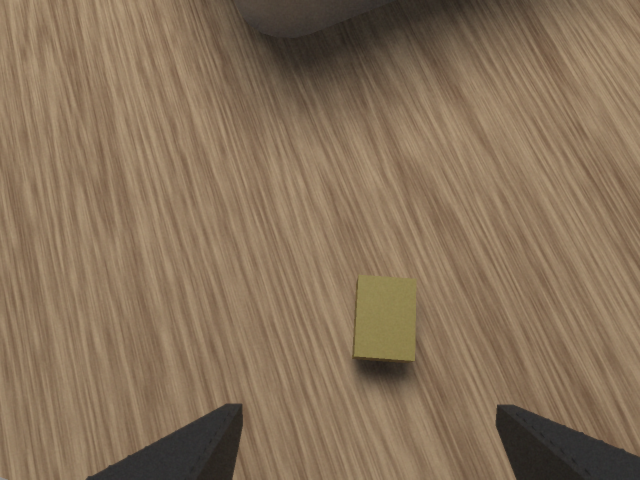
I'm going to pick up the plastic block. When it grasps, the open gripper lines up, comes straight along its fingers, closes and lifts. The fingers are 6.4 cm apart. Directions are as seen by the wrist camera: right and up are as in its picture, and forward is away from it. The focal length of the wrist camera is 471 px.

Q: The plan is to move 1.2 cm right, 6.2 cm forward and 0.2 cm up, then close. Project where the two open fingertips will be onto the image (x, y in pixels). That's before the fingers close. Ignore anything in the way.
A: (299, 348) and (466, 348)

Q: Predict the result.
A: It's held firmly, and lifts cleanly.

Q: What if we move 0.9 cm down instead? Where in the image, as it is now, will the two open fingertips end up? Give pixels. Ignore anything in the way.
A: (242, 450) and (496, 451)

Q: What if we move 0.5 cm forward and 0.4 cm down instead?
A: (246, 421) and (488, 422)
